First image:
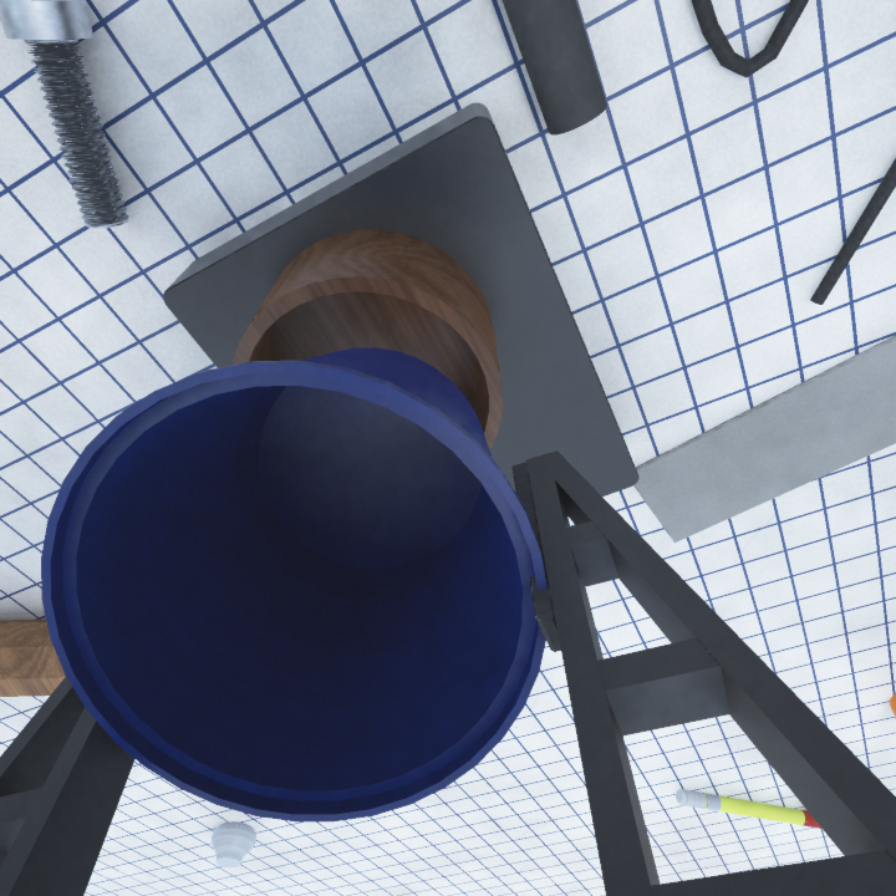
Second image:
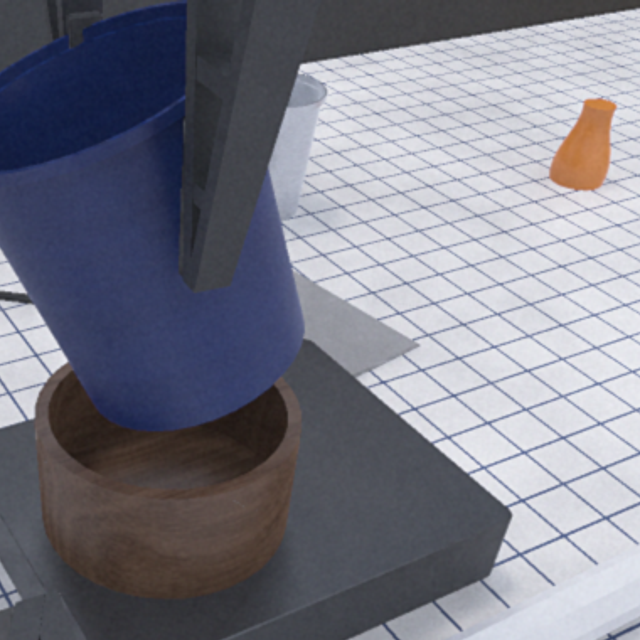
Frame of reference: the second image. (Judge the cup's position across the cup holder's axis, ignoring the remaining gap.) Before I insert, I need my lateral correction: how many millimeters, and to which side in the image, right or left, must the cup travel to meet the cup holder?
5 mm, left

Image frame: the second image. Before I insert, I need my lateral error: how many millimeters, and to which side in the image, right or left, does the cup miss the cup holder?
5 mm, right

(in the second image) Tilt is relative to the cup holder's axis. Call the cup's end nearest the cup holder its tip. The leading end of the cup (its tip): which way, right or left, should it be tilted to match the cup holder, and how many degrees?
Left, 21°

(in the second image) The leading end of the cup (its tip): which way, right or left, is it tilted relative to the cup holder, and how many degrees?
Right, 21°

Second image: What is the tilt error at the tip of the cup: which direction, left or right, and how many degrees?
Right, 21°

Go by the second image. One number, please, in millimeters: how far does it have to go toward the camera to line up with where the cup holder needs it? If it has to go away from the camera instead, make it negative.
+2 mm

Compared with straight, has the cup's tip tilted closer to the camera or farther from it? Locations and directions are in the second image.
Farther from the camera.

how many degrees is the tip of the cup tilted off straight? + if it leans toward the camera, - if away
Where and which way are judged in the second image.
-3°
